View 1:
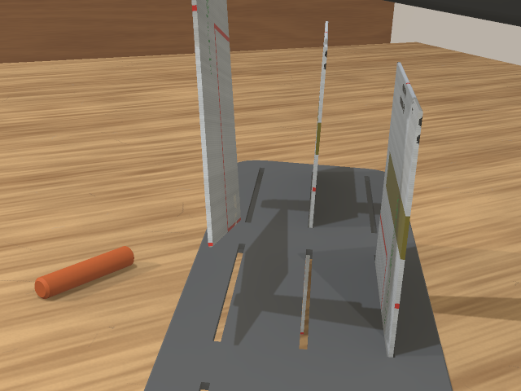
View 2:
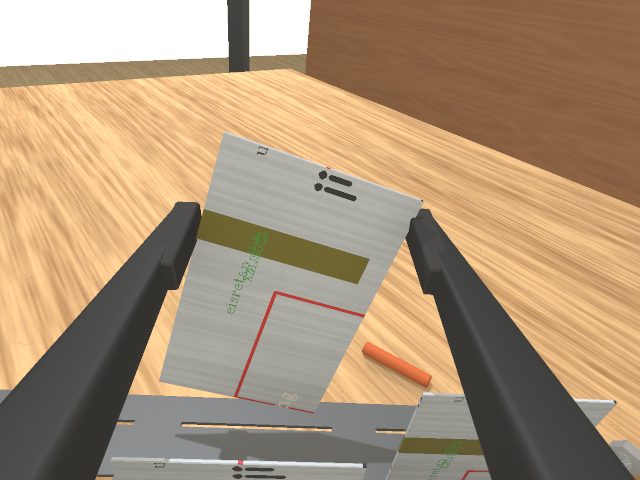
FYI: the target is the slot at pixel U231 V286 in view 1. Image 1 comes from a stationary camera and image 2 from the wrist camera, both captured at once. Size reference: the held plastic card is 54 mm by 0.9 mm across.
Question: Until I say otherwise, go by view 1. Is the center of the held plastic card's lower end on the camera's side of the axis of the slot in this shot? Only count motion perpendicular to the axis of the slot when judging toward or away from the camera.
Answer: yes

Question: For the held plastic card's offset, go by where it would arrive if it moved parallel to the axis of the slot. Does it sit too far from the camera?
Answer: No.

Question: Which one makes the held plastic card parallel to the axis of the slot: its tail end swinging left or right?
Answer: right

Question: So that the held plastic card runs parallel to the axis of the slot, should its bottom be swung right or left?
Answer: left

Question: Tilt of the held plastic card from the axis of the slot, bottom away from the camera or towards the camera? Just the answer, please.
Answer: towards
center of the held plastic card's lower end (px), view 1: (227, 232)
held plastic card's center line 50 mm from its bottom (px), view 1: (212, 7)
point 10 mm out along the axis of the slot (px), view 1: (233, 247)
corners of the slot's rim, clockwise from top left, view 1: (238, 244), (245, 244), (221, 340), (212, 339)
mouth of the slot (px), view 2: (257, 426)
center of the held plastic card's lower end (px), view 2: (239, 397)
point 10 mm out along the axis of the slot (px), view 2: (258, 411)
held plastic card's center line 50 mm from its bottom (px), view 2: (285, 281)
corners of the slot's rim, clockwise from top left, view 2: (183, 421), (330, 426), (330, 431), (182, 426)
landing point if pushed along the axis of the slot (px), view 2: (240, 423)
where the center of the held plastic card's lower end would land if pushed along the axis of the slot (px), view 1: (223, 297)

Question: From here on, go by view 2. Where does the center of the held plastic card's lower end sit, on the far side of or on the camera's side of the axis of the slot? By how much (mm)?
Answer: far side, 1.8 mm
